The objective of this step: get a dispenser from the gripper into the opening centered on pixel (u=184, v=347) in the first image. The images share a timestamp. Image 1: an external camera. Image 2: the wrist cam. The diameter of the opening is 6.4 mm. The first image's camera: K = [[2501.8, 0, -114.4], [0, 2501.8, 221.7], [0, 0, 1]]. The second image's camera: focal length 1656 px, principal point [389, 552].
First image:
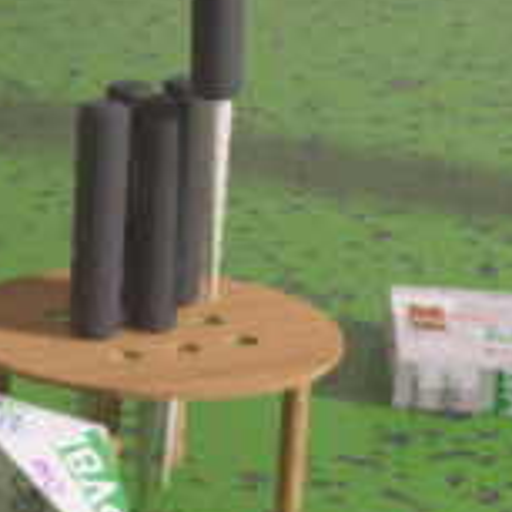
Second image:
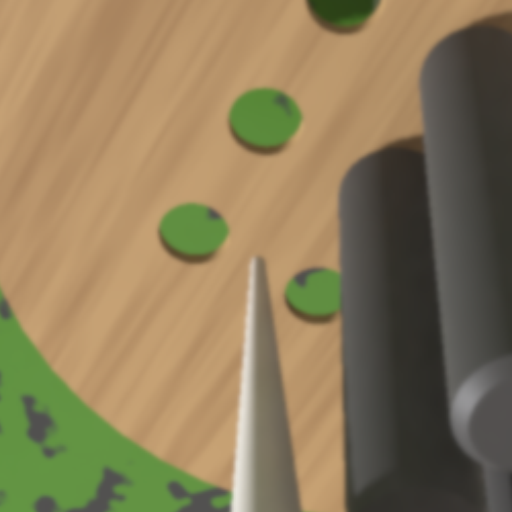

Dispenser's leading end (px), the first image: [211, 298]
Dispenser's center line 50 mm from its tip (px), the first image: [217, 44]
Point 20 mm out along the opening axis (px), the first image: [190, 248]
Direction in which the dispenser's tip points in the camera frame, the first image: [0.01, 0.97, 0.26]
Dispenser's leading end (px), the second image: [258, 262]
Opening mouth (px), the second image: [265, 122]
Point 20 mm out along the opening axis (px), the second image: [260, 253]
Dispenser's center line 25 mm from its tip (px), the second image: [265, 449]
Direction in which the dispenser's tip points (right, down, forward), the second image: [-0.08, -0.68, 0.73]
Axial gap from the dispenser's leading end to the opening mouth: 7.8 mm
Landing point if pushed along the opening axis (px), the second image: [260, 212]
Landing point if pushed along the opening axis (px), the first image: [209, 337]

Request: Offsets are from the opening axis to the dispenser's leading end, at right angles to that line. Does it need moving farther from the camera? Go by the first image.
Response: No.

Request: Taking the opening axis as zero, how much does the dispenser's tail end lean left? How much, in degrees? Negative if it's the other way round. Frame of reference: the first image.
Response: 2

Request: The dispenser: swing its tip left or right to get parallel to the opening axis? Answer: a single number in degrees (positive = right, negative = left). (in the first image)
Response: -2

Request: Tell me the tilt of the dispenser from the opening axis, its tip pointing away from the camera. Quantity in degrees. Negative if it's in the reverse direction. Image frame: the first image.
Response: -1
